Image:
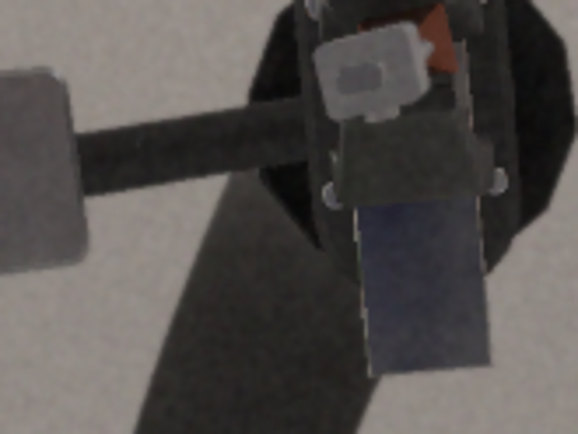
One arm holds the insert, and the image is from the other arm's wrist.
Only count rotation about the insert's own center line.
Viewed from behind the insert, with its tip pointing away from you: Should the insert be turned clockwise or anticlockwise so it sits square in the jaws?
Anticlockwise
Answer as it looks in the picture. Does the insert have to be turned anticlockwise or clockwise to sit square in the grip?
Clockwise
